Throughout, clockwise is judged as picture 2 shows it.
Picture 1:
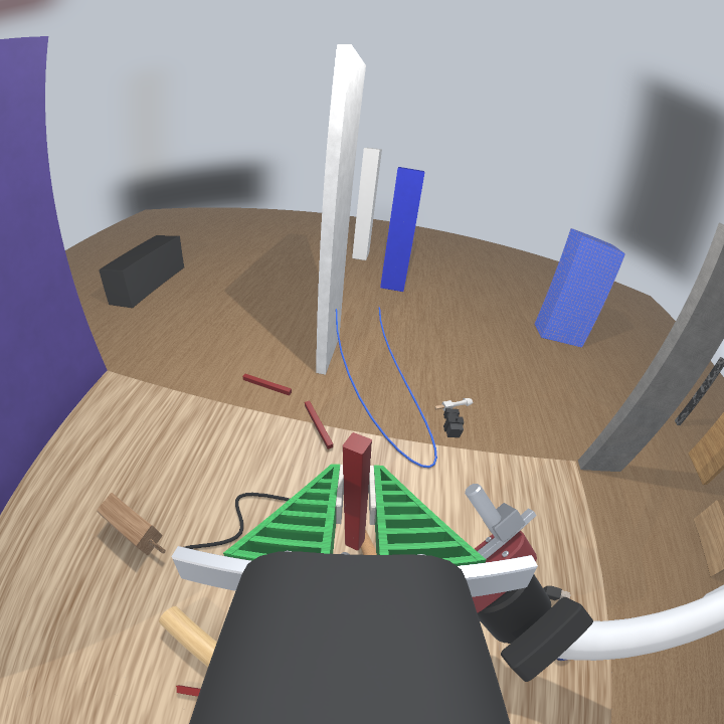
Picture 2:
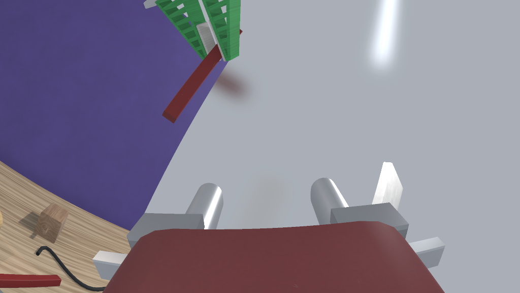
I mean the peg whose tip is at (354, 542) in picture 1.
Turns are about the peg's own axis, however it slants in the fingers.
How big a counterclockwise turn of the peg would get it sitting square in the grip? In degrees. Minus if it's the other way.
-27
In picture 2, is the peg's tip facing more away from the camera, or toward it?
Toward
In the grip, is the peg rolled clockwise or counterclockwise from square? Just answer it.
Counterclockwise
